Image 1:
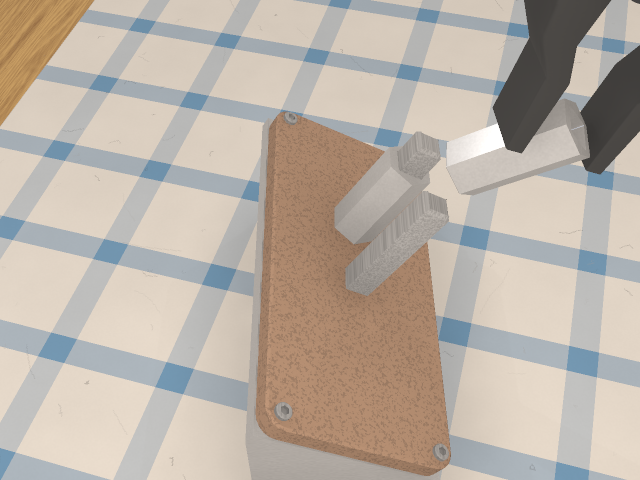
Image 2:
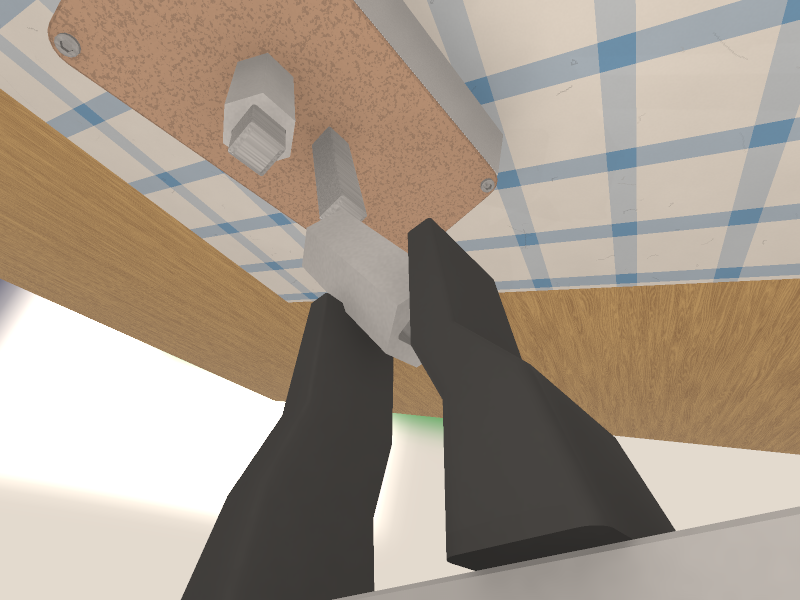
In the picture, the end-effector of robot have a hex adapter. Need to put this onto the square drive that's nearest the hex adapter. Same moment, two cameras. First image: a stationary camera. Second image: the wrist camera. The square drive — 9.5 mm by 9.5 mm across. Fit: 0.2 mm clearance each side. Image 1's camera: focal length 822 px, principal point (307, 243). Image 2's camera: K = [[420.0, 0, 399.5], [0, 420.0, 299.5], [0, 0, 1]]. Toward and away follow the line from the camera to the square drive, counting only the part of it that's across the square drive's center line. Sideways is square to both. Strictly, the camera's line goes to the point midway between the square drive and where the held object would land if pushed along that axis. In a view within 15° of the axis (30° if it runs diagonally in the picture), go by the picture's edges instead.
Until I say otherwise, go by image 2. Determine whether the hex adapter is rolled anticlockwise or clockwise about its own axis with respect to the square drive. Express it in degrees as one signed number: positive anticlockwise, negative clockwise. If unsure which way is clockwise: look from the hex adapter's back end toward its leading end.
-1
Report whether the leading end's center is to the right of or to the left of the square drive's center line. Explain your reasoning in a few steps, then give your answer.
Leading end at (335, 246), square drive at (344, 219)
Gap along the axis ≈ 13.6 mm
Pushed straight on, it lands at (331, 216)
Its miss has a component of 12.1 px to the left
Scale that way ≈ 3.76 px/mm
Offset = 12.1 / 3.76 = 3.2 mm
So: left
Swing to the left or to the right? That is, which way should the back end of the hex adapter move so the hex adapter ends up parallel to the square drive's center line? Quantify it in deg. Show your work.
Leading end at (335, 246)
30 mm back along its center line: (404, 304)
If it were straight, that would be at (348, 337)
The difference has a component of 60.3 px to the right
At about 5.18 px/mm, that's 60.3 / 5.18 = 11.6 mm
Its back end leans asin(11.6 / 30) = 23° that way, so its leading end points to the left
So: 23° left
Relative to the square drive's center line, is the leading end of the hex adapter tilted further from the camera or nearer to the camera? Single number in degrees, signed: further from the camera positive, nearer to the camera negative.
8
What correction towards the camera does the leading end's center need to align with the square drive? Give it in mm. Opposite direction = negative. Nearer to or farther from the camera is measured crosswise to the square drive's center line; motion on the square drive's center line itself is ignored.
-1.3
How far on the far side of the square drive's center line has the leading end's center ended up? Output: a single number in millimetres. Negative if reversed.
-1.3
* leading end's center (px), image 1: (459, 169)
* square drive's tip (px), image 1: (438, 203)
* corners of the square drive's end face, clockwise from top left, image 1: (427, 190), (446, 198), (449, 217), (429, 209)
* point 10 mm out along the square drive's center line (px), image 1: (457, 185)
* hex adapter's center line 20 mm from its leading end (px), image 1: (519, 148)
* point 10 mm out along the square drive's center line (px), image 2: (347, 240)
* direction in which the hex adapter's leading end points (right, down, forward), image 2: [-0.55, -0.46, 0.69]
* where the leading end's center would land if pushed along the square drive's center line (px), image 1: (433, 195)
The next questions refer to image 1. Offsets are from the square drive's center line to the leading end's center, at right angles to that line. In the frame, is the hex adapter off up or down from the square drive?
up
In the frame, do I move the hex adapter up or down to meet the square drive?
down
